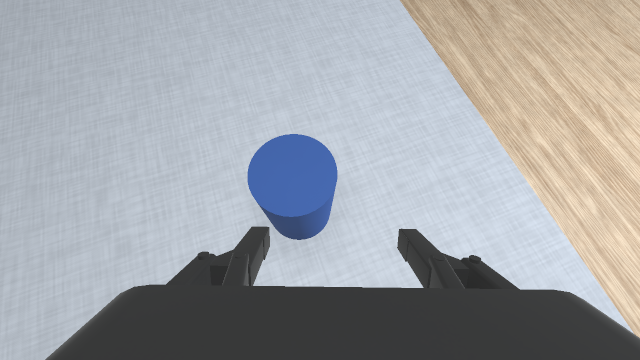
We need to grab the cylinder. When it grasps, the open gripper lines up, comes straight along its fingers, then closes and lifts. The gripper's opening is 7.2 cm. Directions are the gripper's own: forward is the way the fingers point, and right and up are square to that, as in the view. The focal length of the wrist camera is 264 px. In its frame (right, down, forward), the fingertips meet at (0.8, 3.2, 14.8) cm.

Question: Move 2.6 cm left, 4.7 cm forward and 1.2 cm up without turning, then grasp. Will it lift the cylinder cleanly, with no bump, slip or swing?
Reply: Yes

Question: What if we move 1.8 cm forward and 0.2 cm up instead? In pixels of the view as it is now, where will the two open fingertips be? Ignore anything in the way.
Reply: (275, 221) and (390, 223)

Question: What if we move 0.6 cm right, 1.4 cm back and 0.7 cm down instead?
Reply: (276, 261) and (416, 263)

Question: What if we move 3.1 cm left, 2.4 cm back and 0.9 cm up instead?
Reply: (193, 240) and (349, 242)

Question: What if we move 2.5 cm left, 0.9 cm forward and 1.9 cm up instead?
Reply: (229, 197) and (353, 199)

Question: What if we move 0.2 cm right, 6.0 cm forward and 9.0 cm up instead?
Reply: (284, 81) and (386, 83)

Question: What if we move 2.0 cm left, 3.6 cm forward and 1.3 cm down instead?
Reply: (250, 231) and (353, 232)

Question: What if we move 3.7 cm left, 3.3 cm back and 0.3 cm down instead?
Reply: (172, 274) and (336, 276)
